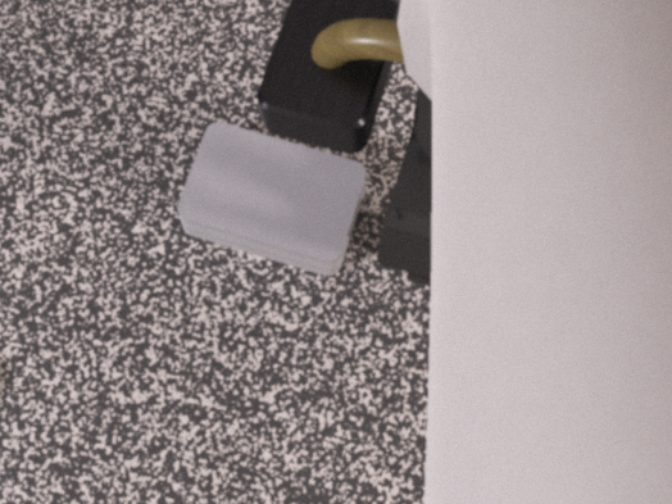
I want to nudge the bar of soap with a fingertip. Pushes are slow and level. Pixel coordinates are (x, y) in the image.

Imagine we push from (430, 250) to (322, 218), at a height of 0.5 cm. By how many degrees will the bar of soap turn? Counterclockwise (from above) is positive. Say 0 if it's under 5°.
0

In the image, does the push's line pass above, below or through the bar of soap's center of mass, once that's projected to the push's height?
Through it

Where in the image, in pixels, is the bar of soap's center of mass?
(273, 198)

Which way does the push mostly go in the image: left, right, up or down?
left
